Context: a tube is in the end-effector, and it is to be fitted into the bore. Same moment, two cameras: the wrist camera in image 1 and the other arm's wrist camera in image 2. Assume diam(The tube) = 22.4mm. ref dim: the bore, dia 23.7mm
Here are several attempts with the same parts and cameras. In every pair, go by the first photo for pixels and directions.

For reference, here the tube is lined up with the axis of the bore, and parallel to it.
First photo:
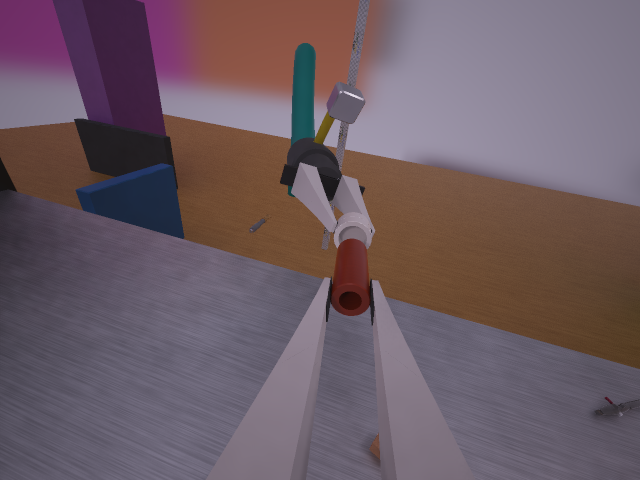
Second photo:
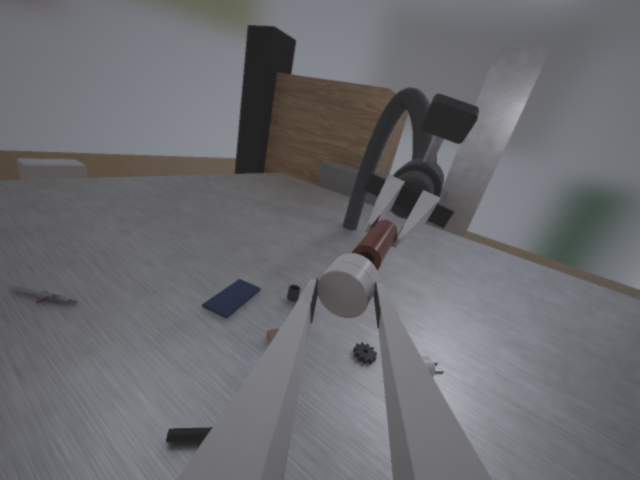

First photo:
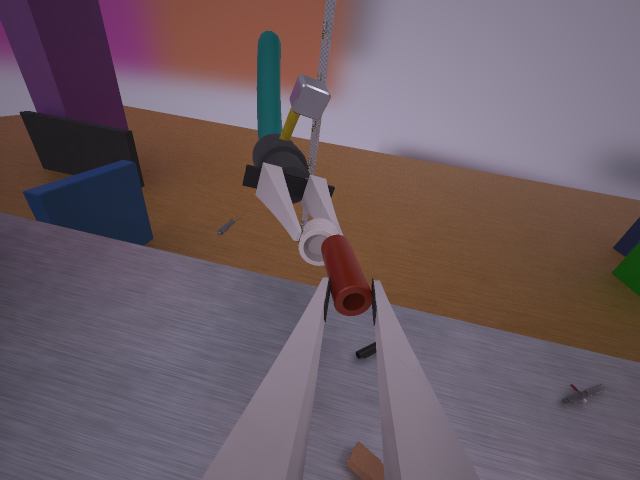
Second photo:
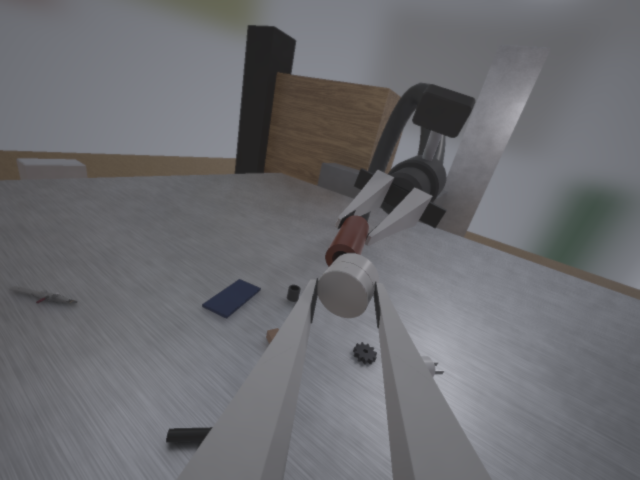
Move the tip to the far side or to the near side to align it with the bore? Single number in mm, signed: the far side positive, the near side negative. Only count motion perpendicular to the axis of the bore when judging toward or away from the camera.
3.2

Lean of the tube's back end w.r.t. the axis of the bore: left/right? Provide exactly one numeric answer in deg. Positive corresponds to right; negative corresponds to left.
9
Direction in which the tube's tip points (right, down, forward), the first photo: [-0.12, -0.48, 0.87]
